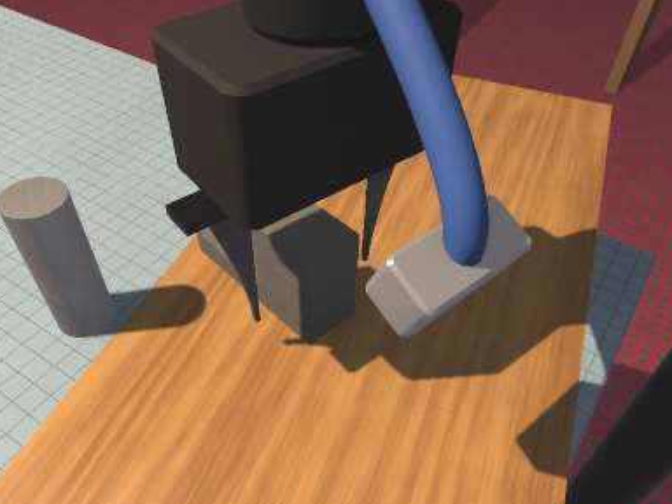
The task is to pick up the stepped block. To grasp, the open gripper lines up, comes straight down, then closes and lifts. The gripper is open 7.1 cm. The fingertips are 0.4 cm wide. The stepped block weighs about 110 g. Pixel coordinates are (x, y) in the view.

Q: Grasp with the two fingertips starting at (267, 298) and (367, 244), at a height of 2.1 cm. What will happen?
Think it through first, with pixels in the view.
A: Way in: clear.
The fingers overlap it by 3.9 cm from their tips.
Width at the pads: 3.5 cm
Once gripped, the pads press on it about 10° from head-on.
Weight: about 110 g
Center of mass: (290, 265), 1.0 cm horizontally from the middle of where it's gripped
The pads can hold that.
Answer: It's held firmly, and lifts cleanly.
